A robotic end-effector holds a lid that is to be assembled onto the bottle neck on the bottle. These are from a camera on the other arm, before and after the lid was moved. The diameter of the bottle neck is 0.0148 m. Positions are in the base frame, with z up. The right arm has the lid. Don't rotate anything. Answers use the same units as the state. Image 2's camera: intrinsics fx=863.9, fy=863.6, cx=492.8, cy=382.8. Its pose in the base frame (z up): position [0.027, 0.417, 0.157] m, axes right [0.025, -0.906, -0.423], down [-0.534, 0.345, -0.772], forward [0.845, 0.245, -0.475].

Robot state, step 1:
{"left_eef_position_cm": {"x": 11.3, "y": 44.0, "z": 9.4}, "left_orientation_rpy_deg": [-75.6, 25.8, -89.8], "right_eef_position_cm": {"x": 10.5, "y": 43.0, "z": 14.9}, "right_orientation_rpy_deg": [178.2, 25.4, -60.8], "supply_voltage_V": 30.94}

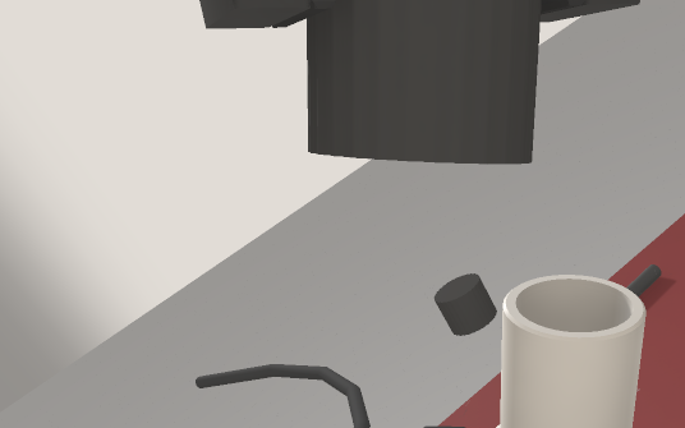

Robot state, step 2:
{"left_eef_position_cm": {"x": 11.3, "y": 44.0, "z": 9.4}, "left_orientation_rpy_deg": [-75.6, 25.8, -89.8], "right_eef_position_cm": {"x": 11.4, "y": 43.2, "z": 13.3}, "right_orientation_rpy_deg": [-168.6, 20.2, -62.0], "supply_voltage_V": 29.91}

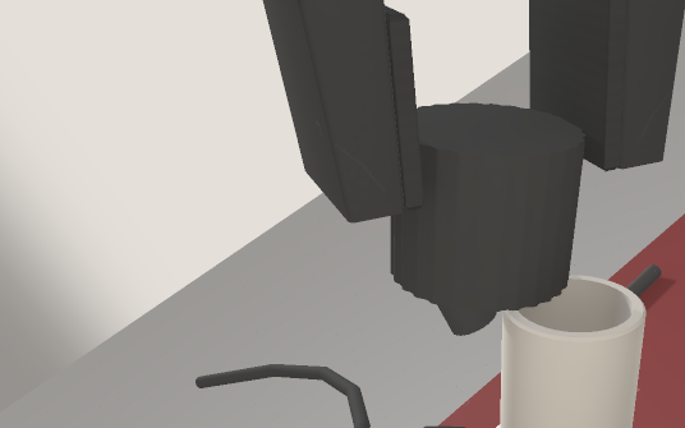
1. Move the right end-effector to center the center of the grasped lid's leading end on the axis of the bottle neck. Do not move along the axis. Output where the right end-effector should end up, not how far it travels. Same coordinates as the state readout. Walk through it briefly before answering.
Now at {"x": 11.4, "y": 43.2, "z": 13.3}
Move by {"x": -0.5, "y": -0.9, "z": -0.4}
x: 11.4 - 0.5 = 10.9
y: 43.2 - 0.9 = 42.3
z: 13.3 - 0.4 = 12.9
=> {"x": 10.9, "y": 42.3, "z": 12.9}
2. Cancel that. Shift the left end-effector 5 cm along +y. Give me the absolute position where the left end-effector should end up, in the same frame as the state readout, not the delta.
{"x": 11.3, "y": 49.0, "z": 9.4}
